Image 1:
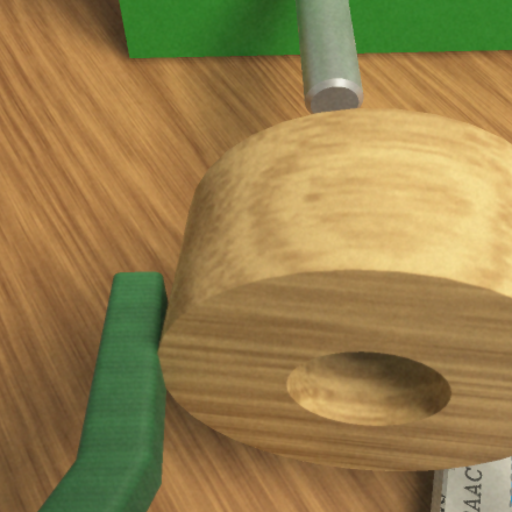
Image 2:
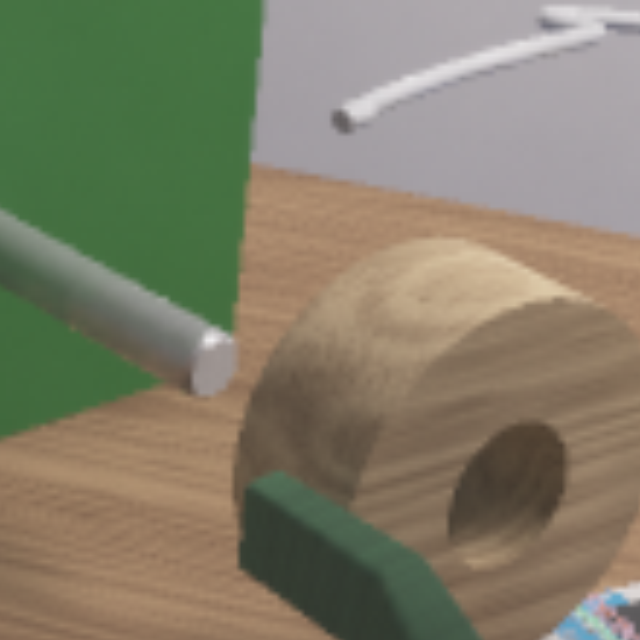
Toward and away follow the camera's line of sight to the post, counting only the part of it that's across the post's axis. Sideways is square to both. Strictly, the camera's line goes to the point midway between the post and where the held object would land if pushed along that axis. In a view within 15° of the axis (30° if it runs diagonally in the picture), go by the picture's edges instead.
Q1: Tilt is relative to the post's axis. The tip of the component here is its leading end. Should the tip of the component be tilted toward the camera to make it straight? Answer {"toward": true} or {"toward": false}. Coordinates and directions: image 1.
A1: {"toward": true}

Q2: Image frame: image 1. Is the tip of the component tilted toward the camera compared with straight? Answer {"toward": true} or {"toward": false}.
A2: {"toward": false}

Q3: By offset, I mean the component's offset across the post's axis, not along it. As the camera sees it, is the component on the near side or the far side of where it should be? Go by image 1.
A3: the near side

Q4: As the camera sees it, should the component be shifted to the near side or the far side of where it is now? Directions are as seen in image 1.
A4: the far side

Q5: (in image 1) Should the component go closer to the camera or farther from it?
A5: Farther

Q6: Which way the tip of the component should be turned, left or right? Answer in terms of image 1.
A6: It should be turned to the left.

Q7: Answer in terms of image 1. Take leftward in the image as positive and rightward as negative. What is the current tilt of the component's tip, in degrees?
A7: -7°

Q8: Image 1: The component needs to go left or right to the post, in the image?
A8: Left

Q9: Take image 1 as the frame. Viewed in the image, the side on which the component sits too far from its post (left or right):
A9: Right
